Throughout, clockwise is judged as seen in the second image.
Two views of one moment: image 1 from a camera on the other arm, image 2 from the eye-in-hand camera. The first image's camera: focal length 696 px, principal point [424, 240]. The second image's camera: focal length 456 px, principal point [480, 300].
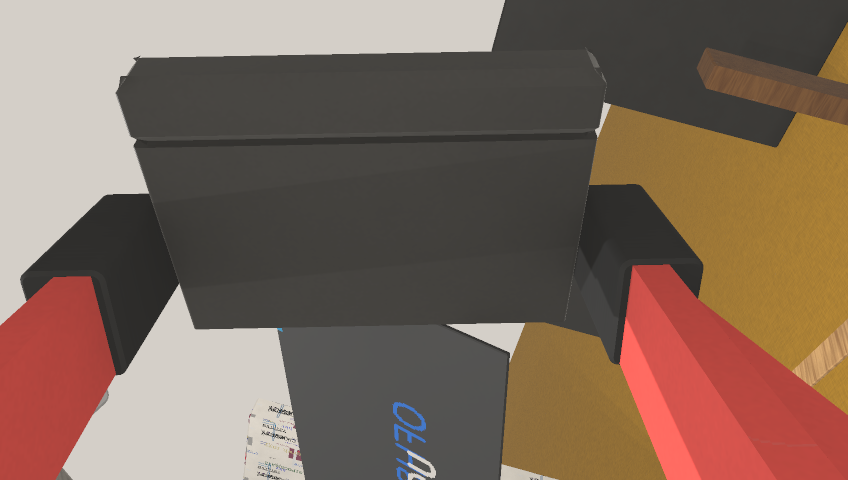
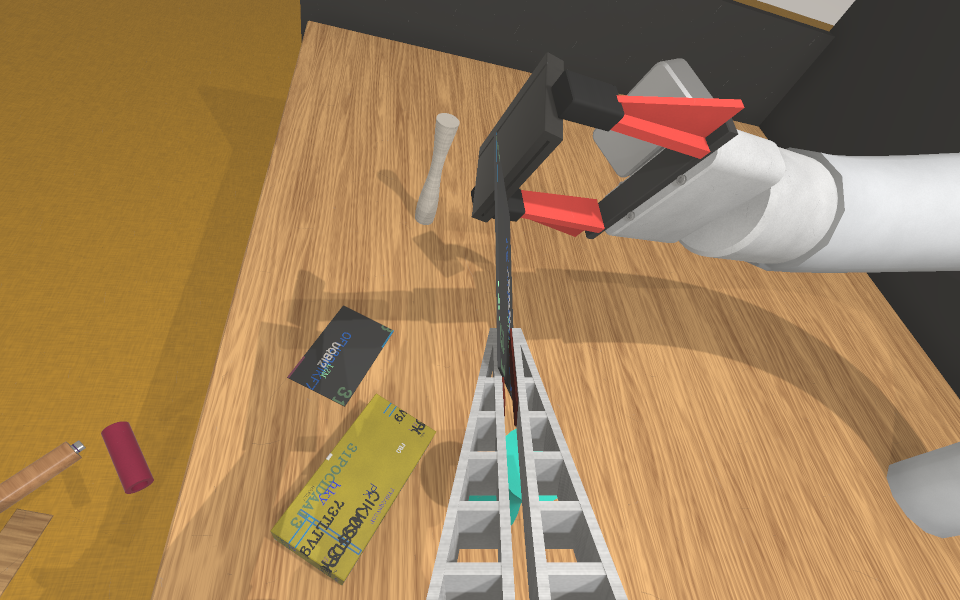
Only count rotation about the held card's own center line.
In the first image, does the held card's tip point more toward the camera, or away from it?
toward
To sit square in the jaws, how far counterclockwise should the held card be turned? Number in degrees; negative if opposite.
-8.6
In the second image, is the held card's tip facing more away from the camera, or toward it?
away
